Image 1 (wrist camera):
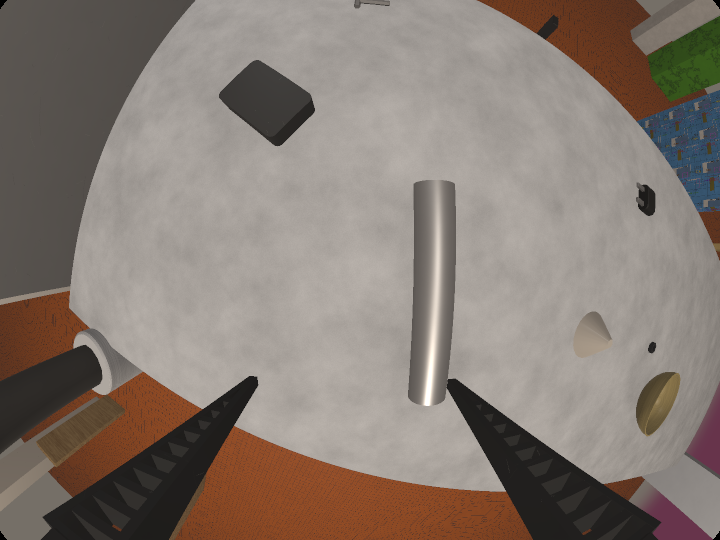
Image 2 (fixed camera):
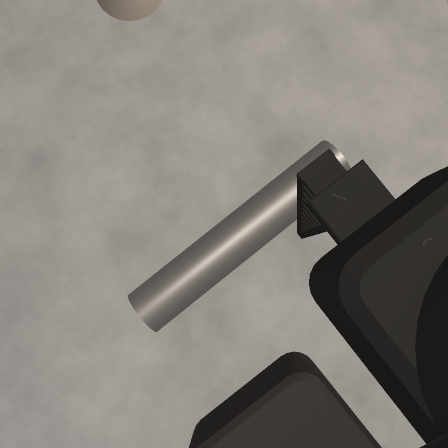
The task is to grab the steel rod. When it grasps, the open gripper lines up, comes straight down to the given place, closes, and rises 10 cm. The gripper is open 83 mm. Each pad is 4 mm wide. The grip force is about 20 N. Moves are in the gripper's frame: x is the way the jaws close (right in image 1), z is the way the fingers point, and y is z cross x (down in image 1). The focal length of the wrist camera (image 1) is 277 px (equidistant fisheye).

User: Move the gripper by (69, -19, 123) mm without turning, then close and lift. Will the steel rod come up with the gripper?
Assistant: Yes

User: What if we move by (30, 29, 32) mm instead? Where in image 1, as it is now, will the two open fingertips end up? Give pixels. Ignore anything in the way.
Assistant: (331, 403) and (471, 397)

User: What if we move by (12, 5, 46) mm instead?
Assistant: (302, 354) and (440, 354)

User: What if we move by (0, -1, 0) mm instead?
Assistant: (257, 379) and (447, 381)

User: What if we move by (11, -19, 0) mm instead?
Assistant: (278, 342) and (475, 342)
